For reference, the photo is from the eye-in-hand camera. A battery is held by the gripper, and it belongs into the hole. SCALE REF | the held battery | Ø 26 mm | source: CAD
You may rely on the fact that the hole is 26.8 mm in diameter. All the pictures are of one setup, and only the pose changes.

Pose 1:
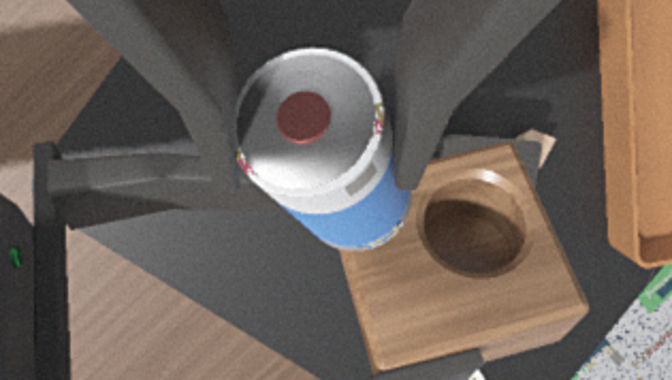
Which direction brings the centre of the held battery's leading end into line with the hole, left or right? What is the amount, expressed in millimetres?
right, 29 mm
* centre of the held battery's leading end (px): (356, 195)
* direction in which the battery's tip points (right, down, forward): [0.21, 0.36, 0.91]

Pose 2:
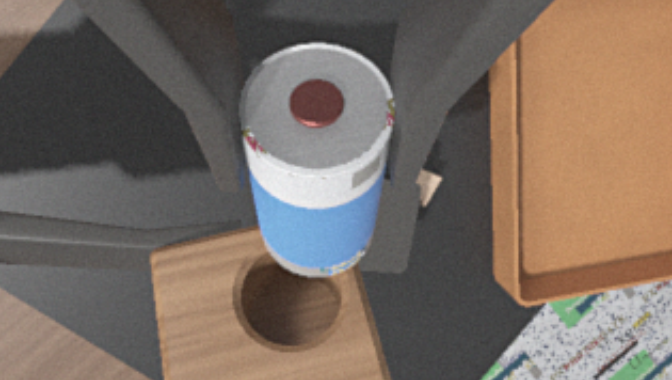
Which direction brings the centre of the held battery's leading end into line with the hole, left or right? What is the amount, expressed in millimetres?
left, 7 mm
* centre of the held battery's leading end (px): (317, 221)
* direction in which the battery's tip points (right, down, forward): [-0.01, 0.53, 0.85]

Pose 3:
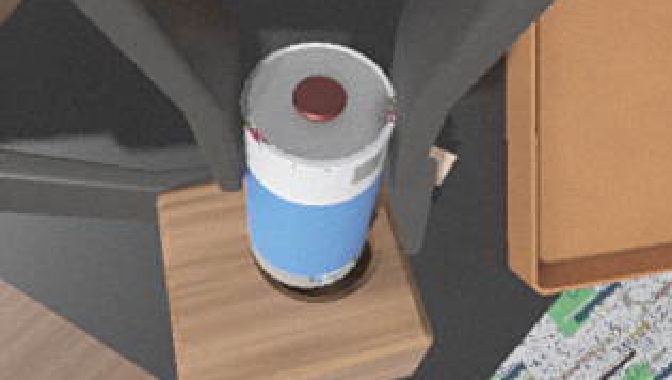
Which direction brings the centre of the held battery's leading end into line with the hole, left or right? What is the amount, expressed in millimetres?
right, 2 mm
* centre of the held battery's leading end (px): (306, 232)
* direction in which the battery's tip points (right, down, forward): [-0.06, 0.58, 0.81]

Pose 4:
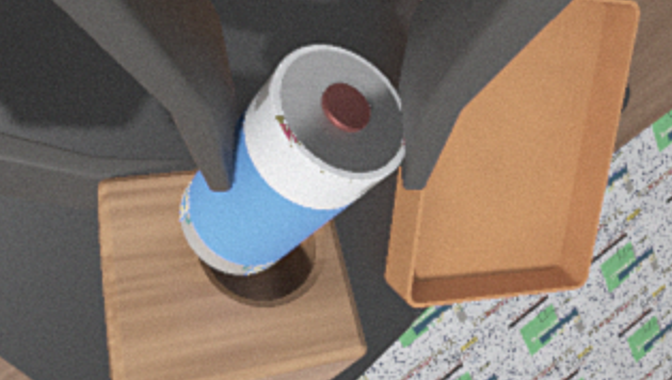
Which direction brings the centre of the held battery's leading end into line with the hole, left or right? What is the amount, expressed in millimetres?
right, 8 mm
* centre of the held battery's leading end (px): (236, 217)
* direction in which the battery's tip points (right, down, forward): [-0.46, 0.48, 0.75]

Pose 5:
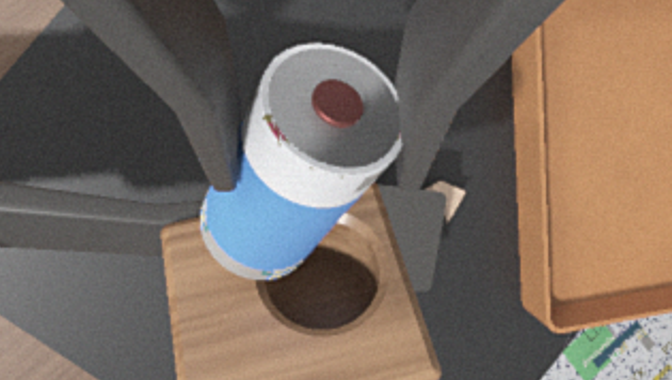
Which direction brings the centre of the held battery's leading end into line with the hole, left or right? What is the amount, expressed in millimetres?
right, 14 mm
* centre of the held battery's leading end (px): (257, 224)
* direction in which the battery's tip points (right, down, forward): [-0.34, 0.53, 0.78]

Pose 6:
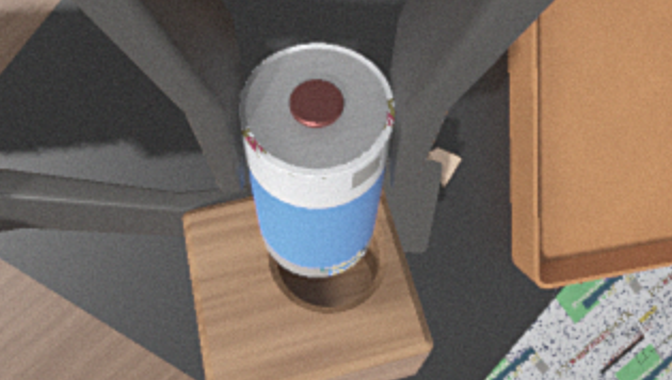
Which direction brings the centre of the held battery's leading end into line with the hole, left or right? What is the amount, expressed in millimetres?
right, 3 mm
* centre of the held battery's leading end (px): (317, 221)
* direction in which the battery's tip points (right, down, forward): [-0.01, 0.53, 0.85]

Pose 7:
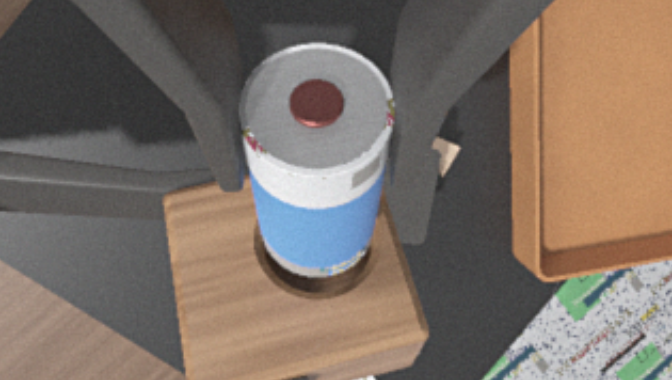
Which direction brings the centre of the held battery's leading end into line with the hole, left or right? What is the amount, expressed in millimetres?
0 mm
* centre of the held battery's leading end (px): (317, 221)
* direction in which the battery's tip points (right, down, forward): [-0.01, 0.53, 0.85]
